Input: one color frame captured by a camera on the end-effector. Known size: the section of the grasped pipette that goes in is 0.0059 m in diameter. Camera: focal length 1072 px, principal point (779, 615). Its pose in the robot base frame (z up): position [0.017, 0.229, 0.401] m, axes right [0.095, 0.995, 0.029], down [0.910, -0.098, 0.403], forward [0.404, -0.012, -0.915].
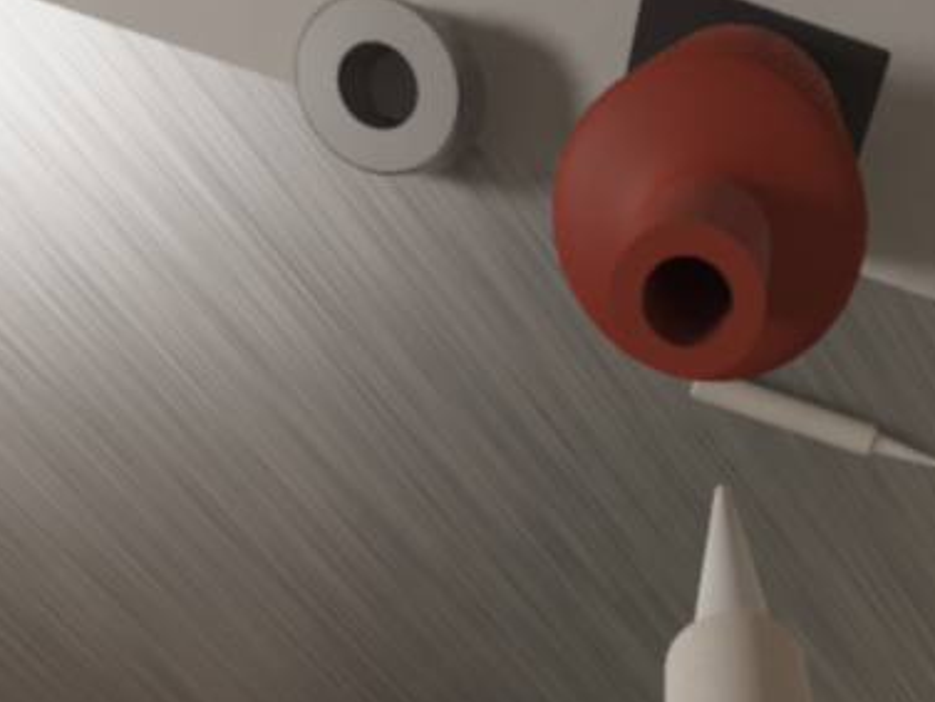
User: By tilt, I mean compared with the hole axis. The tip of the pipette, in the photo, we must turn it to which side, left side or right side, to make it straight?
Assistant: right

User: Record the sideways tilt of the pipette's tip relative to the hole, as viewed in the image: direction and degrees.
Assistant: Left, 6°

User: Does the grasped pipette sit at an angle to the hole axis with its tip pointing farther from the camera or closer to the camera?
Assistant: Closer

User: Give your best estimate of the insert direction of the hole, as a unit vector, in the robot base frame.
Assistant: [-0.12, 0.05, -0.99]

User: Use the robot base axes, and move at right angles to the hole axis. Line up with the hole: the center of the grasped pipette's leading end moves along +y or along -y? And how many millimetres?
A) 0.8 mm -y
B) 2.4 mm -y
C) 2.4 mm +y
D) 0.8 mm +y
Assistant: B

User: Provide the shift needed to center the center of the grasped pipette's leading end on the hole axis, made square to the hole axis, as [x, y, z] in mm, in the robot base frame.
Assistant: [-12.3, -2.4, 1.4]

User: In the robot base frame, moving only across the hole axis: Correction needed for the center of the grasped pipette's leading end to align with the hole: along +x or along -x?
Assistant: -x

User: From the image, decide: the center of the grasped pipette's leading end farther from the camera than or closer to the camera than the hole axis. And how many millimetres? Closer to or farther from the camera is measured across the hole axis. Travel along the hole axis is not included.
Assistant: Farther, 11.0 mm
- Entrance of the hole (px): (687, 302)
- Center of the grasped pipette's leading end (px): (722, 491)
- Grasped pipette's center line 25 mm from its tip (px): (735, 671)
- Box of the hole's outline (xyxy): [641, 255, 733, 347]
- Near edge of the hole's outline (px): (695, 256)
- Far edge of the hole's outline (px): (678, 346)
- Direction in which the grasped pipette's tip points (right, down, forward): [-0.08, -0.56, 0.83]
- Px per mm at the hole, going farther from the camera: 11.3
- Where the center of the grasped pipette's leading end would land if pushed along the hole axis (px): (730, 432)
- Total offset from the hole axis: 12.6 mm
